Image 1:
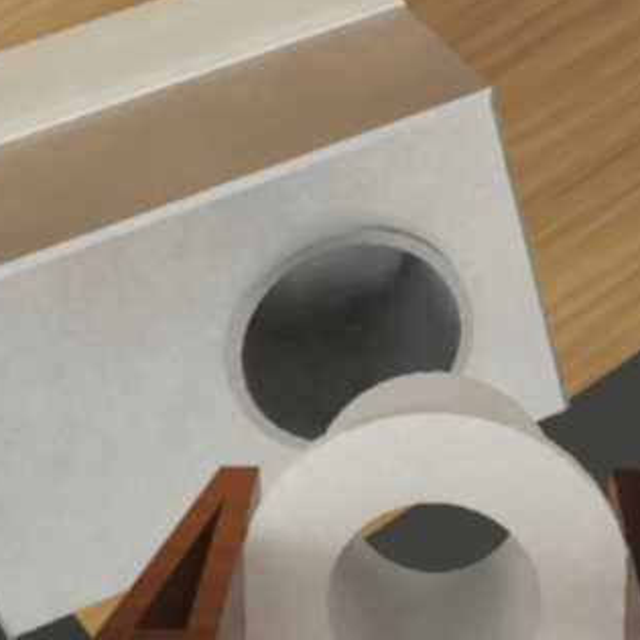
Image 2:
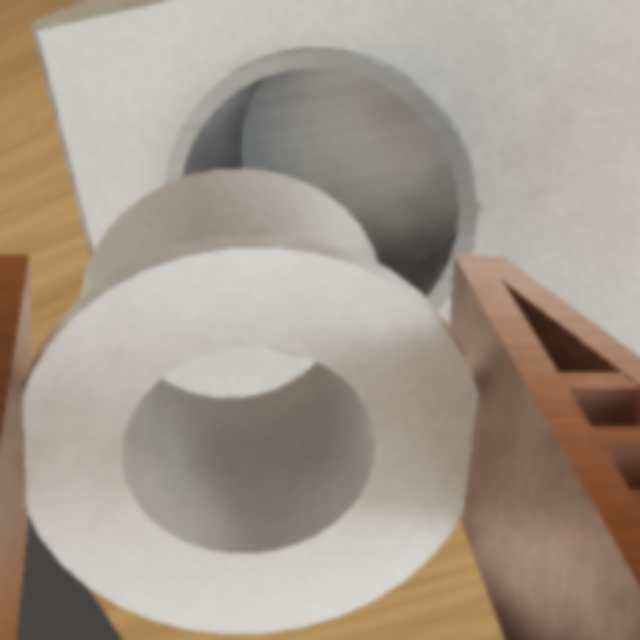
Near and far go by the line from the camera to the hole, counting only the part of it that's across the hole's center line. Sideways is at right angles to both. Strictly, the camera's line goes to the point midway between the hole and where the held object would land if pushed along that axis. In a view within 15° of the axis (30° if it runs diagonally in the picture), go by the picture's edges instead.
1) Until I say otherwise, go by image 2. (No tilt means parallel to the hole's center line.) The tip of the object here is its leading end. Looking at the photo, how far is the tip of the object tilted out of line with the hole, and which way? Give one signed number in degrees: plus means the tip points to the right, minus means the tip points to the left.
-17°
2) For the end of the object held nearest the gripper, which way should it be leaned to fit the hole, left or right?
left
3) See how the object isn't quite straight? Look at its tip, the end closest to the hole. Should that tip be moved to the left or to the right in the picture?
Right
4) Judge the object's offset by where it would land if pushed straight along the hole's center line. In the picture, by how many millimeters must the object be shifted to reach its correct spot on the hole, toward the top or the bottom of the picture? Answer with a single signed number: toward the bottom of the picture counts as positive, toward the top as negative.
-0.6 mm
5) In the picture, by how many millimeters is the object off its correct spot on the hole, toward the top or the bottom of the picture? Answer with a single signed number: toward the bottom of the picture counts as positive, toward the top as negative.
+0.6 mm
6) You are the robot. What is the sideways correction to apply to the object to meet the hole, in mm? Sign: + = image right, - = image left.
+0.9 mm
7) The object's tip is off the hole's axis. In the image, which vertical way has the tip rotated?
Up
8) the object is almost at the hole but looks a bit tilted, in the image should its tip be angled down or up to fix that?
its tip should be angled down.
